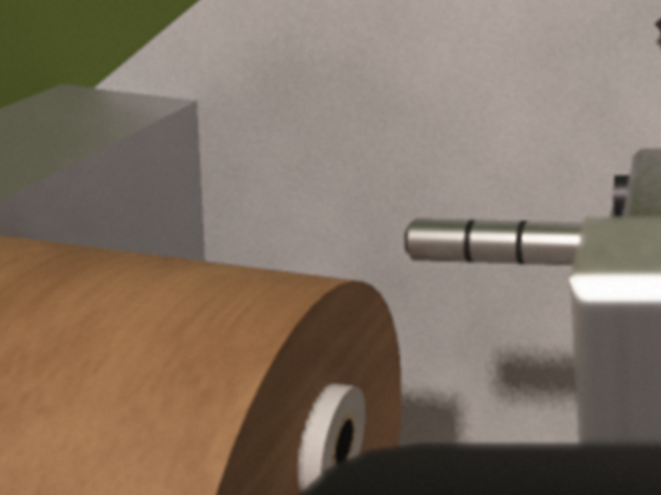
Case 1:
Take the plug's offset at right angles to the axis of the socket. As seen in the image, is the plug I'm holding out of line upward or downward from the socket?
upward
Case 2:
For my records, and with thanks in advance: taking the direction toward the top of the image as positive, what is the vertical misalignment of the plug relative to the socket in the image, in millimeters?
+29 mm
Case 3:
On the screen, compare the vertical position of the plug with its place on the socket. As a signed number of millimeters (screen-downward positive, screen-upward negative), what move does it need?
+29 mm
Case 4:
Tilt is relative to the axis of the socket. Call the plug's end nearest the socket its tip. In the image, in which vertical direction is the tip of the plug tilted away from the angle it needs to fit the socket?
Down
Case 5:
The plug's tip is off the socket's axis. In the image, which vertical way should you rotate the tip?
Up
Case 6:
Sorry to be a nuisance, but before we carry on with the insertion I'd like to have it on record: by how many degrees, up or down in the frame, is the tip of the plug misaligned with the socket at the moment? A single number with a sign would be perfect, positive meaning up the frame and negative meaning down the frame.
-5°
